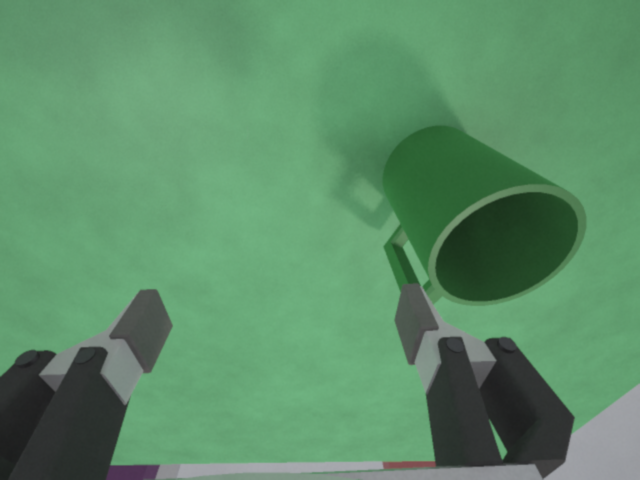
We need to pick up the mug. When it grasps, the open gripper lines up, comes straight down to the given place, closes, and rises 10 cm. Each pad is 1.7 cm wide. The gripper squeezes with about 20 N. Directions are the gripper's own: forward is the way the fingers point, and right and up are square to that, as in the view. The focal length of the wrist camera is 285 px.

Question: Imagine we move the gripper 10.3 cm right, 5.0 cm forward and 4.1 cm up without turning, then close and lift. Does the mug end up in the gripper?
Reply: No

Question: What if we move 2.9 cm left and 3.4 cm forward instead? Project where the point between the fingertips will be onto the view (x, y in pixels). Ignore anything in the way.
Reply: (225, 251)

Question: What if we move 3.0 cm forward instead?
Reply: (288, 255)

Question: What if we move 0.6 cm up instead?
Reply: (282, 293)

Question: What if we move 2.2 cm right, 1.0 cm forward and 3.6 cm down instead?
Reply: (336, 340)

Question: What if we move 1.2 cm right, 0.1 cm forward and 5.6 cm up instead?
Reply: (316, 155)

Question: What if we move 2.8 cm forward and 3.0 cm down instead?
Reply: (291, 305)

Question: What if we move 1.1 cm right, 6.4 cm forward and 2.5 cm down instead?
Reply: (311, 254)

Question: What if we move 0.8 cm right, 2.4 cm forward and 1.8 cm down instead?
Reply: (305, 293)
